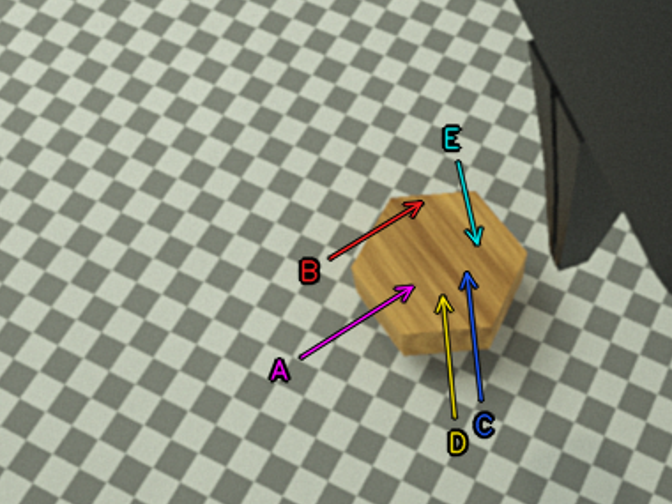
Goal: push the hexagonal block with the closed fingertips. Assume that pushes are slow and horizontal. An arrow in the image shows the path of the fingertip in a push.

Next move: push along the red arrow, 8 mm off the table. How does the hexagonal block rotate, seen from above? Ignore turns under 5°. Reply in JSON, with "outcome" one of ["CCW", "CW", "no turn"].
{"outcome": "CW"}

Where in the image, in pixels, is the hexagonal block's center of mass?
(439, 272)

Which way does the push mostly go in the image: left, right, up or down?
right

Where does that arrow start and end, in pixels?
From (330, 258) to (420, 203)
